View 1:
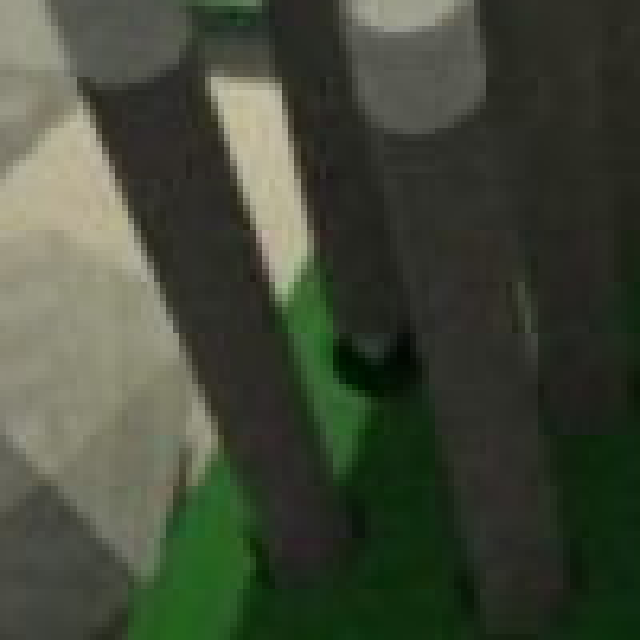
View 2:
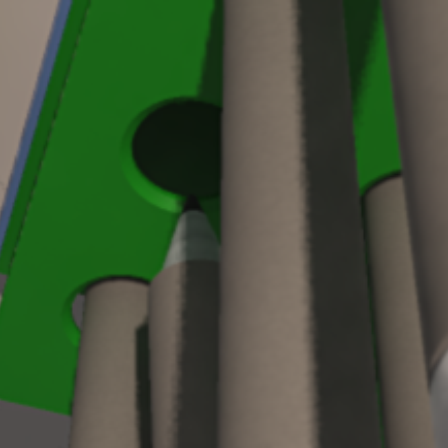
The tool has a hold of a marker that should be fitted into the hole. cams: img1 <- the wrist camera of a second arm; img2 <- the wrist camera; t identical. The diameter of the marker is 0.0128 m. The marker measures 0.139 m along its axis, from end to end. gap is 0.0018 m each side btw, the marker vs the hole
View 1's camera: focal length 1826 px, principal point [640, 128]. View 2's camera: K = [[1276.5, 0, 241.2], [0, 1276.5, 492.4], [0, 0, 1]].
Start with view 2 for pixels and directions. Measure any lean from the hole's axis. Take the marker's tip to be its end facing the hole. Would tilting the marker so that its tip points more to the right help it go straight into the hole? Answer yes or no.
yes

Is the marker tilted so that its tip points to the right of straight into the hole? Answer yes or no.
no

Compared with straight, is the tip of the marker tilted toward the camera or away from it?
The tip is tilted 4° toward the camera.

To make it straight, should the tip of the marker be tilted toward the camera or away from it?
The tip should be tilted 4° away from the camera.

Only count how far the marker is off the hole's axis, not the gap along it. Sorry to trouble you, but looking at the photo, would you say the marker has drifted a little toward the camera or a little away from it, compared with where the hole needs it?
away

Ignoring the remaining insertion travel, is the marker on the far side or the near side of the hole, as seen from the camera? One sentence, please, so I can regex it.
It is on the far side.
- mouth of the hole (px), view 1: [382, 349]
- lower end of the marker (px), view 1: [379, 364]
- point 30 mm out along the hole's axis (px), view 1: [350, 225]
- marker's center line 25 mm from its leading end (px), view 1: [363, 269]
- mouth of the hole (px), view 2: [191, 157]
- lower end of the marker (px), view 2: [191, 197]
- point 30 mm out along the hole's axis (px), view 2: [185, 315]
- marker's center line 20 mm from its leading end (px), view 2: [198, 308]
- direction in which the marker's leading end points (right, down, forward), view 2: [-0.07, -0.83, 0.56]
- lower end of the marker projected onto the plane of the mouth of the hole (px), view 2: [192, 185]
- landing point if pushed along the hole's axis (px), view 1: [382, 374]
